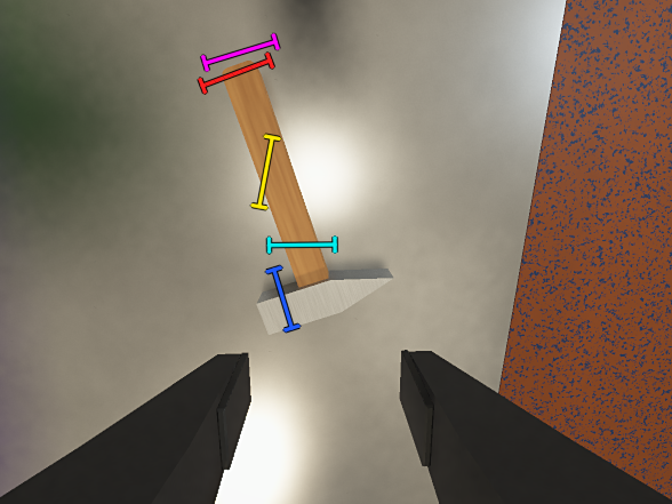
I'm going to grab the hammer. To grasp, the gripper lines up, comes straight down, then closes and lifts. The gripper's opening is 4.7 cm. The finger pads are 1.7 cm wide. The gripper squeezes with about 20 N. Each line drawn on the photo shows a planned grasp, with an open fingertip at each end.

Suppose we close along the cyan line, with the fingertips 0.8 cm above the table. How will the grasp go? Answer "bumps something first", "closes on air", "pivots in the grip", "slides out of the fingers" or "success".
success
